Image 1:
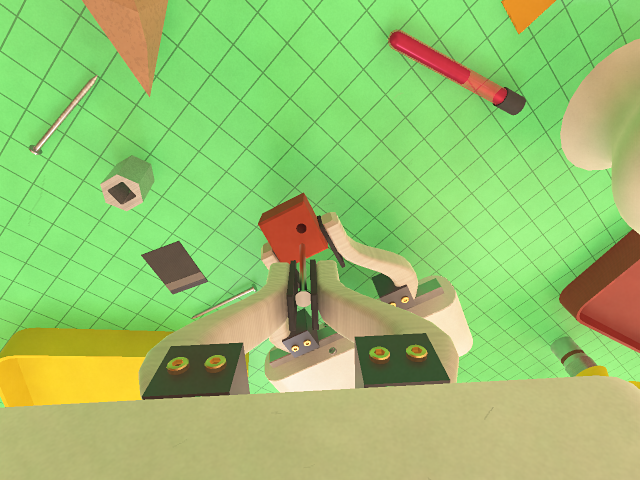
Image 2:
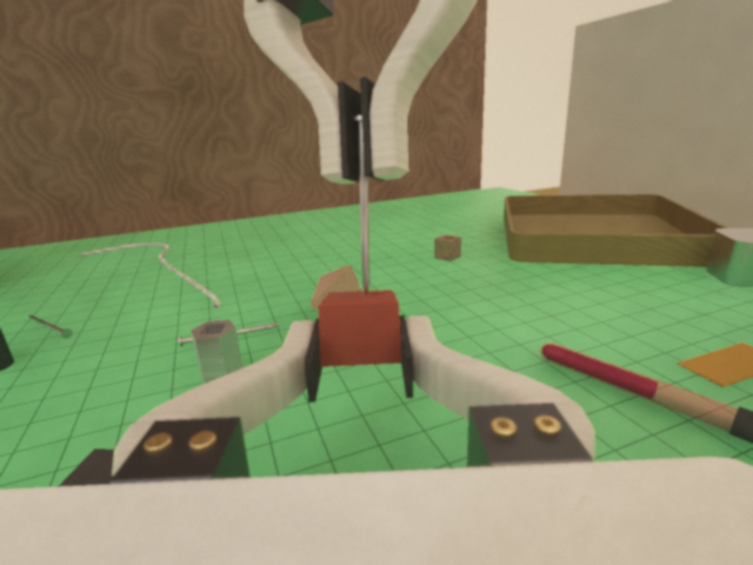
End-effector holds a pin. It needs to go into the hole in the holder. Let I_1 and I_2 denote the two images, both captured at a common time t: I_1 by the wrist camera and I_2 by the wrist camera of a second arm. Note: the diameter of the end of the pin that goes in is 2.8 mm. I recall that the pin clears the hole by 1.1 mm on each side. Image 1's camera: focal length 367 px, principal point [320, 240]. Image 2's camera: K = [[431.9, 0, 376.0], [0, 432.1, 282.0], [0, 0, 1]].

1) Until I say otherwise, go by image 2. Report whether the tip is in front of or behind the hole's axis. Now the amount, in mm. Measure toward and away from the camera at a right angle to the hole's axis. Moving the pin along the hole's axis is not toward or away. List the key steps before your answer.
Image 2: tip at [366, 296], hole at [375, 293]
Image 1: tip at [302, 243], hole at [301, 228]
Let g be the gap along the axis, d the offset away from image 2's camera, and s the offset to the right in image 2
s ≈ -3.1 mm
In image 2 it looks -0.7 mm out along the axis: 0.99 g + 0.12 d = -0.7
In image 1 it looks 7.0 mm out along the axis: 0.31 g - 0.81 d - 0.49 s = 7.0
Solving: g = 0.1 mm, d = -6.7 mm
So: 6.7 mm in front

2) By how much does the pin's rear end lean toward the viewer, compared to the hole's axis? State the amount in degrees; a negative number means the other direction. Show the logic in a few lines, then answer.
If it were straight, the pin would be seen about 83° from end-on
It's seen about 82° from end-on
Its rear end leans 83 - 82 = 1° toward the viewer, so its tip points away from the viewer
So: 1
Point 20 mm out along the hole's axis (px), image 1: [300, 243]
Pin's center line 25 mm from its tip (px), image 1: [302, 263]
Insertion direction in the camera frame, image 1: [-0.03, -0.34, 0.94]
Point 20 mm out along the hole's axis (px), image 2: [373, 233]
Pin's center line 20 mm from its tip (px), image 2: [364, 233]
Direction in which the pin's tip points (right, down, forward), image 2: [0.02, 0.99, 0.11]
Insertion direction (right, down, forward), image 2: [0.04, 0.99, 0.10]
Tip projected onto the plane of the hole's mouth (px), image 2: [366, 296]
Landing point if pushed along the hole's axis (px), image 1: [302, 243]
